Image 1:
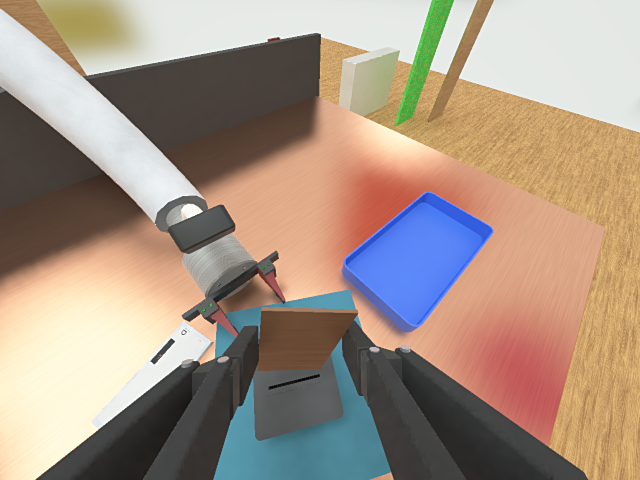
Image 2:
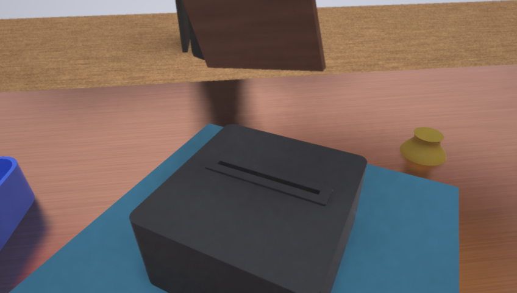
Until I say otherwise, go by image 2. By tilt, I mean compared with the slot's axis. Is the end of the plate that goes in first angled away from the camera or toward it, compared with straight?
away

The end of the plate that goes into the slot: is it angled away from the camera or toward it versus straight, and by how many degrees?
Away from the camera, 2°

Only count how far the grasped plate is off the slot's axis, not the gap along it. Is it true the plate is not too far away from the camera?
Yes

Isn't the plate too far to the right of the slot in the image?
No

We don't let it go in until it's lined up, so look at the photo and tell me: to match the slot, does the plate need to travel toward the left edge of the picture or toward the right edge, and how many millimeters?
Toward the right edge, 2.4 mm

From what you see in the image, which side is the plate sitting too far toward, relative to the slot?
The left

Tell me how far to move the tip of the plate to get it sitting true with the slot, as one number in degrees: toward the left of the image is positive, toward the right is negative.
14°

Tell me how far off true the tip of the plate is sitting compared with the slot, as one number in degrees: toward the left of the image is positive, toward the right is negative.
-14°

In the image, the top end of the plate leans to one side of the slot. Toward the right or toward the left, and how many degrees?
Toward the left, 14°

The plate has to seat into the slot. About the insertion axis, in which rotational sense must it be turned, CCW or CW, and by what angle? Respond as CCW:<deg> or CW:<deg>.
CCW:8

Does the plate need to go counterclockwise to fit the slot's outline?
Yes
